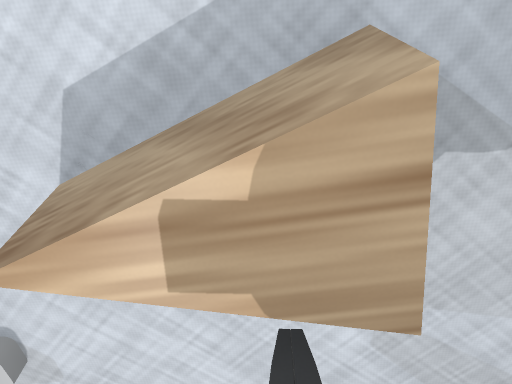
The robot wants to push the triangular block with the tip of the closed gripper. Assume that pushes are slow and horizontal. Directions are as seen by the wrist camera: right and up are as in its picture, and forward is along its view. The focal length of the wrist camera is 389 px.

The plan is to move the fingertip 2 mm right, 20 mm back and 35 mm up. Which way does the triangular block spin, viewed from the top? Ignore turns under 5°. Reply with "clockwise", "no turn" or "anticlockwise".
anticlockwise

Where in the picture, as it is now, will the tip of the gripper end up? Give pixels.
[304, 229]

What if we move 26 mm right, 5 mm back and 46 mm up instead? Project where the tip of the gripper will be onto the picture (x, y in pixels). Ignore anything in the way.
[384, 183]
